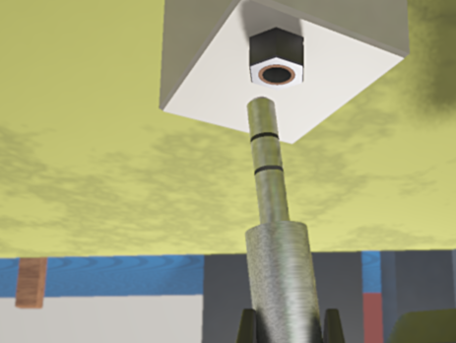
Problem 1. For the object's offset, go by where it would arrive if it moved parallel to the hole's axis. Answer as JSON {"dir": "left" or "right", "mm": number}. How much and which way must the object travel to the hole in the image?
{"dir": "right", "mm": 4}

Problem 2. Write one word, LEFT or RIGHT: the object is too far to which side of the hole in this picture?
LEFT

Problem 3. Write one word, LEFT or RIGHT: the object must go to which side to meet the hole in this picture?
RIGHT

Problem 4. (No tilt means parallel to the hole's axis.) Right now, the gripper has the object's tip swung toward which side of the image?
Left

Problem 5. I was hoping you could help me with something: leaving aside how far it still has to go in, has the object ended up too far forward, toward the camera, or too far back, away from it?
back

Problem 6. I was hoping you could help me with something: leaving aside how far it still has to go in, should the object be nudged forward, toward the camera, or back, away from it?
forward

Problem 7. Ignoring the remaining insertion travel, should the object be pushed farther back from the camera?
No.
